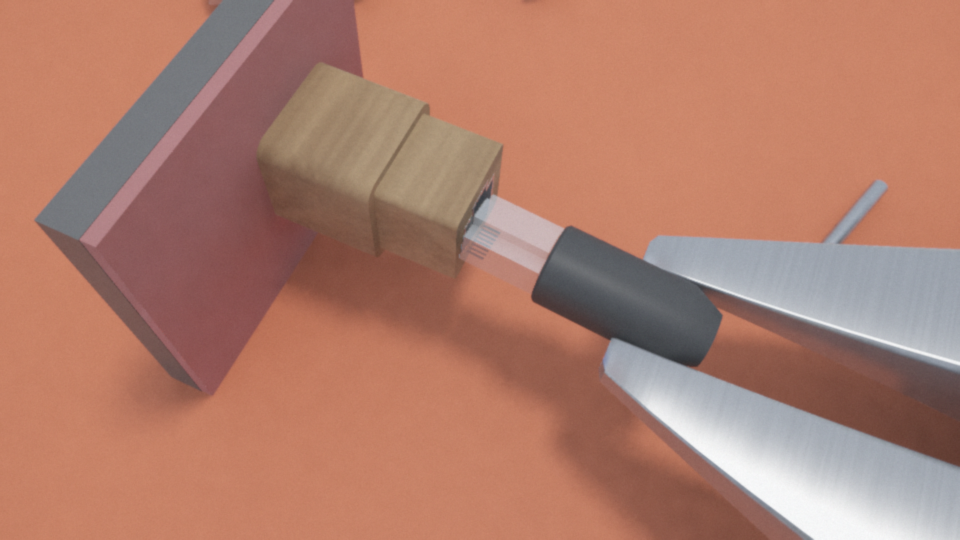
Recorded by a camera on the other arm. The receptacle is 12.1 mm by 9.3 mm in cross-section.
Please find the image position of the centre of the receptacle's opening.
(478,213)
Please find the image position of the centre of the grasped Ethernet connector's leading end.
(475,225)
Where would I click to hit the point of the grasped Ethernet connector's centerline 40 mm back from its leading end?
(677,325)
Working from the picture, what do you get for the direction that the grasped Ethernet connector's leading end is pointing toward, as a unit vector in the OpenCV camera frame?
[-0.88, -0.44, 0.16]
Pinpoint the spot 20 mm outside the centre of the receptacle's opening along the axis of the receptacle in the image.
(577,253)
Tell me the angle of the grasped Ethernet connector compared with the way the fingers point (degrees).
4°
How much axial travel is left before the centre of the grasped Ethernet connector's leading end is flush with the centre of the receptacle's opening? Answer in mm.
1.1 mm
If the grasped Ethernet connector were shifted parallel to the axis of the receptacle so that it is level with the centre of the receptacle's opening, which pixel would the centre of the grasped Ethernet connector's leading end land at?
(470,223)
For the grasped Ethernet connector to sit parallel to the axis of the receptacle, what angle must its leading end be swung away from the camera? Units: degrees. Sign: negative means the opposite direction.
0
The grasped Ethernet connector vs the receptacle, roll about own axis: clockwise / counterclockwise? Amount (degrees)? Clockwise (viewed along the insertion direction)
Clockwise, 9°
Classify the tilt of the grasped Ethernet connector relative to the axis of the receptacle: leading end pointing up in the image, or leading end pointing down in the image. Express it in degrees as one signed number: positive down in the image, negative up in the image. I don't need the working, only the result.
-4
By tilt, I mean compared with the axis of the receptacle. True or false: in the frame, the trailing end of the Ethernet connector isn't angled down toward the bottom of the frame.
False
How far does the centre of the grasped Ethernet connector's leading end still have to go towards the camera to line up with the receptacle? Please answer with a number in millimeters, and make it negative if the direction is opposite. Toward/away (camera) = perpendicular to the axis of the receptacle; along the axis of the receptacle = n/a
-4.1
